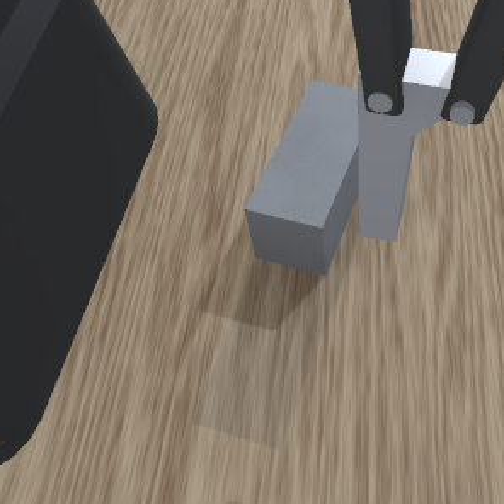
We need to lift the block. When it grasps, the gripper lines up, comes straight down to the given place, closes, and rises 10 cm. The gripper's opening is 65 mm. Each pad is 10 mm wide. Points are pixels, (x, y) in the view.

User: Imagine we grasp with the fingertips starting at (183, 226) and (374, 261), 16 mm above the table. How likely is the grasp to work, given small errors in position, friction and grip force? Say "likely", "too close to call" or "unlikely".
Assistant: too close to call
